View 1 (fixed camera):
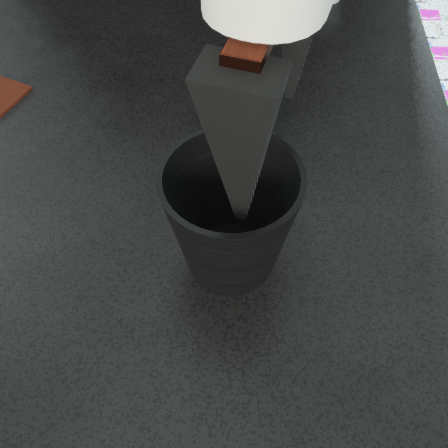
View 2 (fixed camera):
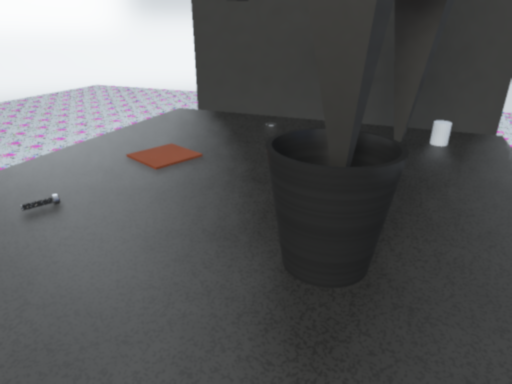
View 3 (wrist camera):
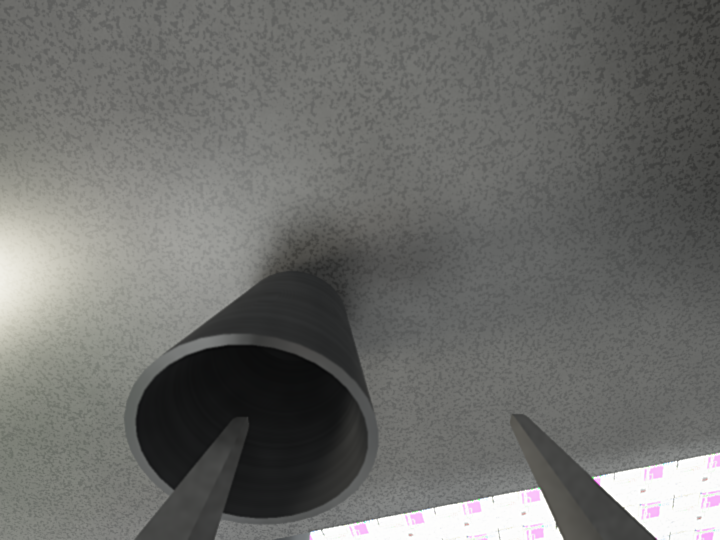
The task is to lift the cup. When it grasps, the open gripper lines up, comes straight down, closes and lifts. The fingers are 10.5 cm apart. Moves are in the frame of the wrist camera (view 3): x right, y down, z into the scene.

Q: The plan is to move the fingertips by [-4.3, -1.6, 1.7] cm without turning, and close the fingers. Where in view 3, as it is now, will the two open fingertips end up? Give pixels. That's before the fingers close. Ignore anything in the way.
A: [164, 368] and [397, 366]

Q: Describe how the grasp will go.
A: It's held firmly, and lifts cleanly.

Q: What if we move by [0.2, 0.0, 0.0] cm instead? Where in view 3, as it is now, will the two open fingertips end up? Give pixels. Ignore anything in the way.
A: [252, 421] and [515, 418]

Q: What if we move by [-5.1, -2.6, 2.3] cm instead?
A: [155, 343] and [380, 341]

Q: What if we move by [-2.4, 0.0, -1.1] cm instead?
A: [173, 434] and [459, 431]

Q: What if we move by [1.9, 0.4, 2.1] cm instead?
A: [304, 409] and [530, 406]
